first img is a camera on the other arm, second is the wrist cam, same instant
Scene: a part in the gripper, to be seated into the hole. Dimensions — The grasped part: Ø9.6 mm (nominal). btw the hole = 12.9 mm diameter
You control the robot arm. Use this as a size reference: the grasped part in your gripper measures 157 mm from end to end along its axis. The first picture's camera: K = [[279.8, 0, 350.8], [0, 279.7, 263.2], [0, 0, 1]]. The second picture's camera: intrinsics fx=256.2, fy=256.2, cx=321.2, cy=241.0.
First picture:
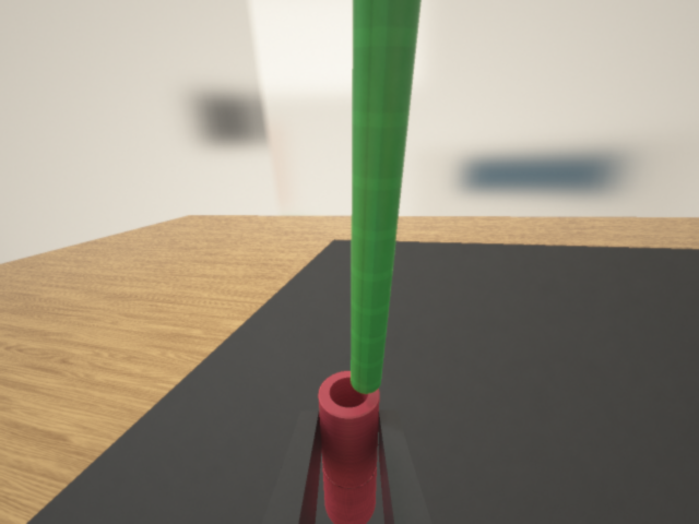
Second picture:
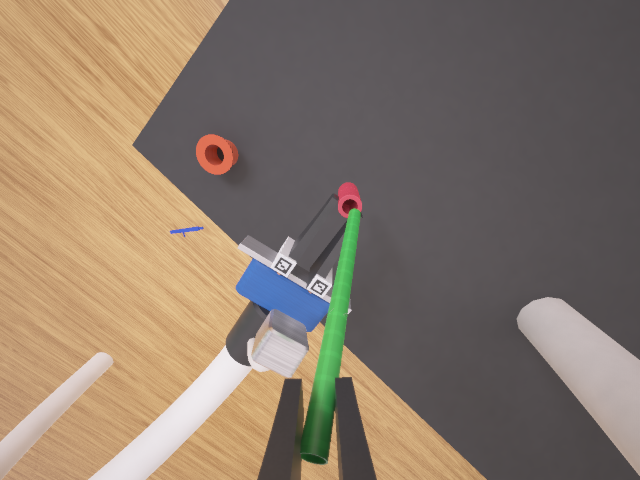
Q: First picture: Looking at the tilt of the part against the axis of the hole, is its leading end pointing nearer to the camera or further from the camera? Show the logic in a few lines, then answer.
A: If it were straight, the part would be seen about 48° from end-on
It's seen about 34° from end-on
Its rear end leans 48 - 34 = 14° nearer to the camera, so its leading end points further from the camera
So: further
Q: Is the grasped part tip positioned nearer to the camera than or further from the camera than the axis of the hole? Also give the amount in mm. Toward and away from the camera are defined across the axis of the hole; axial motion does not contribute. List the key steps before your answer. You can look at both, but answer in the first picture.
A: The first picture: leading end at x=365, y=379, hole at x=349, y=391
The second picture: leading end at x=354, y=213, hole at x=349, y=206
Let g be the gap along the axis, d the offset away from the first picture's camera, and s the offset to the right in the first picture
s ≈ 5.4 mm
In the first picture it looks 3.3 mm out along the axis: 0.71 g + 0.7 d - 0.03 s = 3.3
In the second picture it looks 6.2 mm out along the axis: 0.27 g - 0.69 d + 0.67 s = 6.2
Solving: g = 6.2 mm, d = -1.3 mm
So: 1.3 mm nearer
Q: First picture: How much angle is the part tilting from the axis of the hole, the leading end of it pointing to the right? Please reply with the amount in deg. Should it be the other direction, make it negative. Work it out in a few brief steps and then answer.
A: Leading end at x=365, y=379
50 mm back along its center line: x=373, y=240
If it were straight, that would be at x=368, y=222
The difference has a component of 3.0 px to the right
At about 4.27 px/mm, that's 3.0 / 4.27 = 0.7 mm
Its rear end leans asin(0.7 / 50) = 1° that way, so its leading end points to the left
So: -1
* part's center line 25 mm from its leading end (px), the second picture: x=351, y=230
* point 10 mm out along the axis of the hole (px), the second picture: x=350, y=210
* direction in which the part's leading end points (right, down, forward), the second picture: [0.19, -0.57, 0.80]
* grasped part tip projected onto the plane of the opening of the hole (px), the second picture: x=354, y=211
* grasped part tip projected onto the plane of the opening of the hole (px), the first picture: x=365, y=394
